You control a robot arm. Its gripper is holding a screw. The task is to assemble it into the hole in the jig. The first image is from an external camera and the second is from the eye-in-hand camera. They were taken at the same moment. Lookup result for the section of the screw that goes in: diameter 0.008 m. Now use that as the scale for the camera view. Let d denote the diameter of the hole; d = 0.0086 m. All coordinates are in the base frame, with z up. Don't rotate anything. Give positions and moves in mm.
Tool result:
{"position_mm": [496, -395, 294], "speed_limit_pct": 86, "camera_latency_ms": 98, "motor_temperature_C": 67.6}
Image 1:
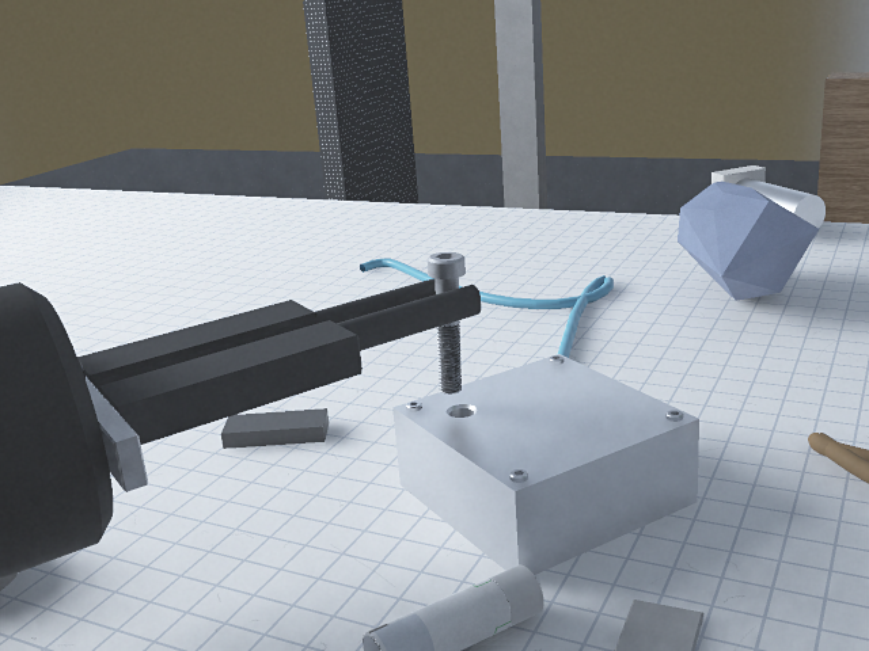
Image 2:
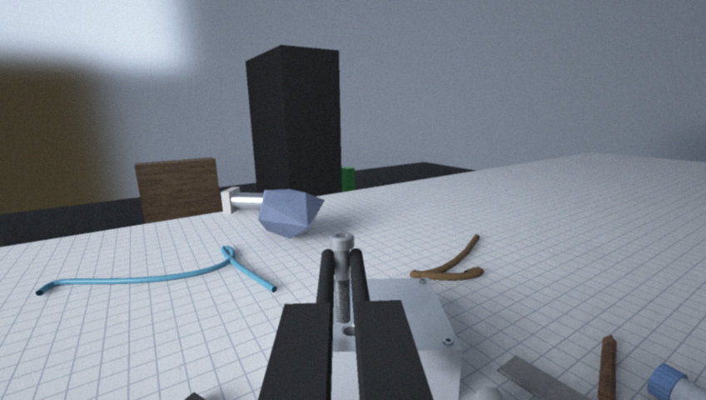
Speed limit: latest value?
86%
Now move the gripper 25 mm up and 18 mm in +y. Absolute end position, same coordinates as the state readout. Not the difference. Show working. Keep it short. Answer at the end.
Now at [496, -395, 294]
Move by [0, 18, 25]
x: 496 + 0 = 496
y: -395 + 18 = -377
z: 294 + 25 = 319
So: [496, -377, 319]
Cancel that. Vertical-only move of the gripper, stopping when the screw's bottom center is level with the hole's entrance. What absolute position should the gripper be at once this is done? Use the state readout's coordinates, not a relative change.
[496, -395, 287]
